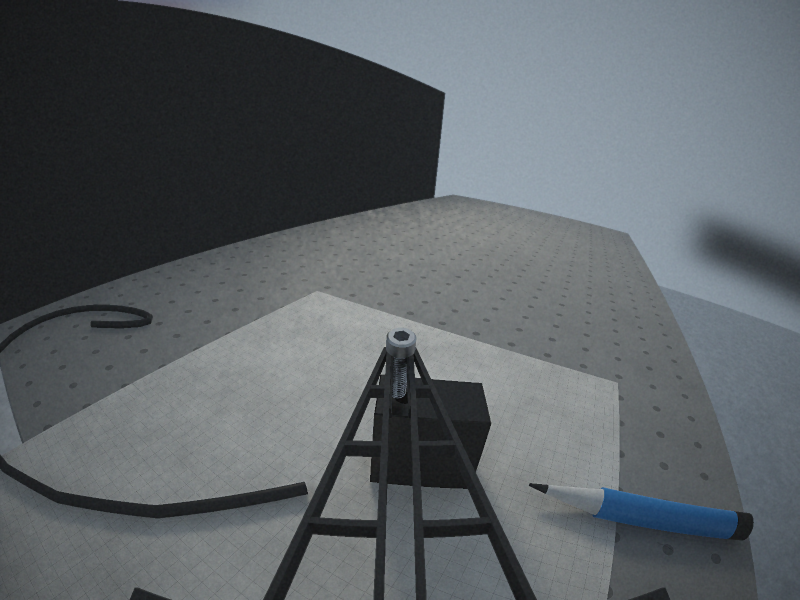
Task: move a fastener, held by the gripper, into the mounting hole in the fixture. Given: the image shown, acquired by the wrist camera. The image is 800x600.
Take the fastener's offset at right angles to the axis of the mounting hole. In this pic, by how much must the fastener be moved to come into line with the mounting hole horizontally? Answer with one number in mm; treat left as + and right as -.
-3.6 mm

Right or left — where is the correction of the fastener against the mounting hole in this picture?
Right

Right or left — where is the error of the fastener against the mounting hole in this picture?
Left

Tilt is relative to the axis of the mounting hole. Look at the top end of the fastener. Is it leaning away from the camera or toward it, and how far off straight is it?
Toward the camera, 11 degrees

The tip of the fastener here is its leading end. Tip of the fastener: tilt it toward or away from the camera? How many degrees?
Toward, 11°

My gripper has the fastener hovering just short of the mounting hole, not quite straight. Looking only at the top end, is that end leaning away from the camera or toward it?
Toward the camera.

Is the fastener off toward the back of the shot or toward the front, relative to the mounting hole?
Toward the front

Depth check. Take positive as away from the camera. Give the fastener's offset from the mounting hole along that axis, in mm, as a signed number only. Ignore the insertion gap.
-1.6
